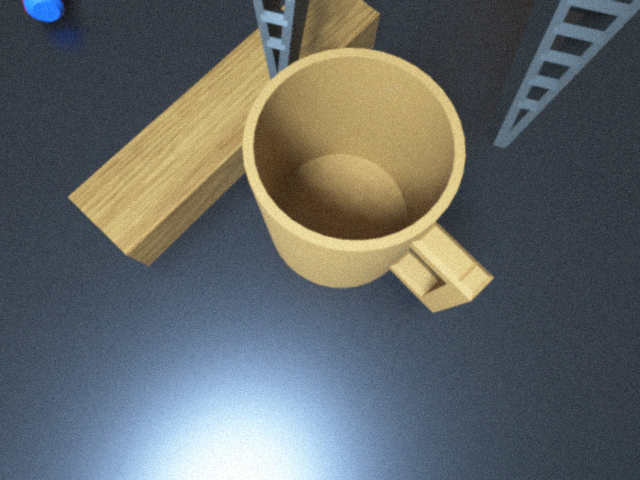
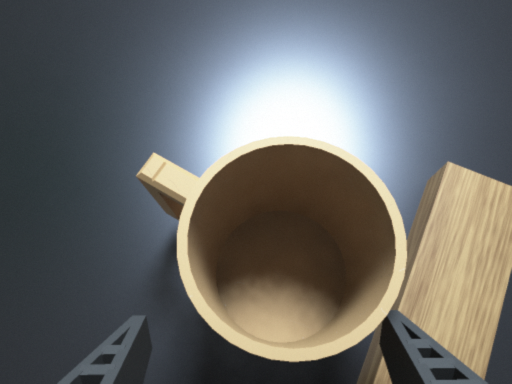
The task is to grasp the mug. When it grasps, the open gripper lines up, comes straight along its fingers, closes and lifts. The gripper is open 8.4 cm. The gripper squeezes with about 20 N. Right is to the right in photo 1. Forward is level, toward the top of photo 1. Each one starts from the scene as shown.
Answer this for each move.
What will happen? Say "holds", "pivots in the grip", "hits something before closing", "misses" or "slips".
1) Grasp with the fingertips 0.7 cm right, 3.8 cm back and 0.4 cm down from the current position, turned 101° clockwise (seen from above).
holds
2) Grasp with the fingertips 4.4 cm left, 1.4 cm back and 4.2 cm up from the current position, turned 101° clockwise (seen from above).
misses
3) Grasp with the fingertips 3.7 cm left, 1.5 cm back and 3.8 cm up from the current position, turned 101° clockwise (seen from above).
misses
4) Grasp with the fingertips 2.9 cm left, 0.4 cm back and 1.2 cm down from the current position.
hits something before closing
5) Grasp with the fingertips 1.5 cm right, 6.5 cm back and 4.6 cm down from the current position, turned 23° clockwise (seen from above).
hits something before closing
